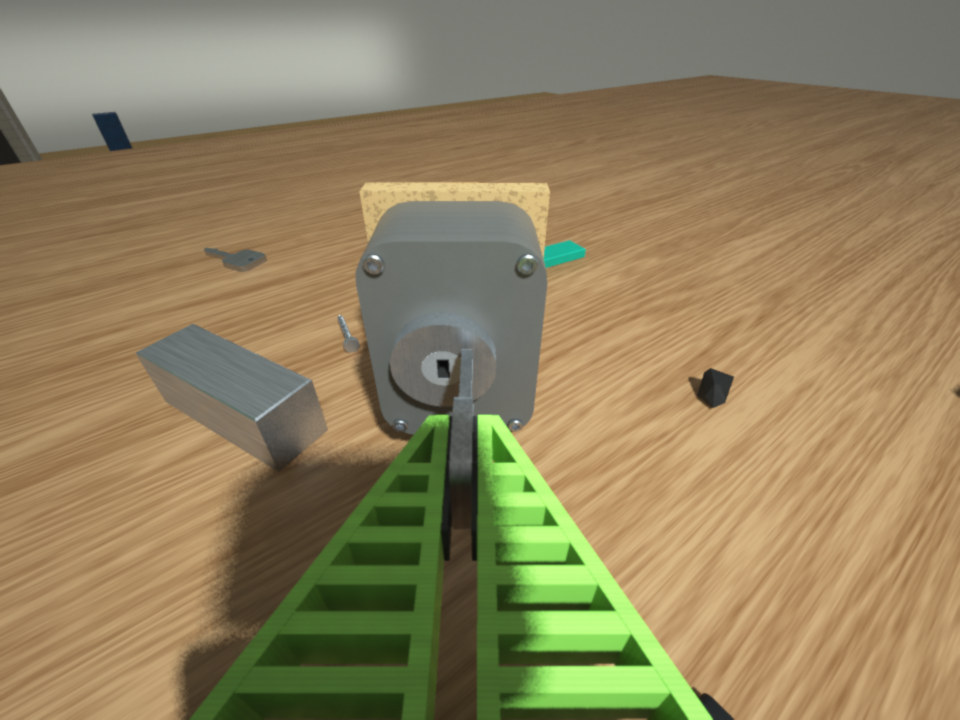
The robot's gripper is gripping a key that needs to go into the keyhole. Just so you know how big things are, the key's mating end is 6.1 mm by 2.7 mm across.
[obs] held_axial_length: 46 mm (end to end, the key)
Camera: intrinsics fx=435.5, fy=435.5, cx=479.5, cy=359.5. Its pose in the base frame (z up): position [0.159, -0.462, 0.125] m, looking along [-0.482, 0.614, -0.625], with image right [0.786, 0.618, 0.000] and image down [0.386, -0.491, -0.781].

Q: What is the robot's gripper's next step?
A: Move the key 6.1 mm to the left and 7.8 mm away from the viewer. Then guide it straight in.
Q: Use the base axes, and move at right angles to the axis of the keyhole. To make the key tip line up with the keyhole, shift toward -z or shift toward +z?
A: -z
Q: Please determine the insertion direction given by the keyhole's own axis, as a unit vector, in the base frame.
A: [-0.62, 0.79, 0.00]
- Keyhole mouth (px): x=443, y=368
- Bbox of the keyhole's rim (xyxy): [436, 359, 450, 378]
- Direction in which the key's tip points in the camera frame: [0.00, -0.62, 0.78]
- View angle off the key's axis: 37.4 degrees
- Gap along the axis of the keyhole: 1.8 mm
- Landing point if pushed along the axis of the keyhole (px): x=467, y=347
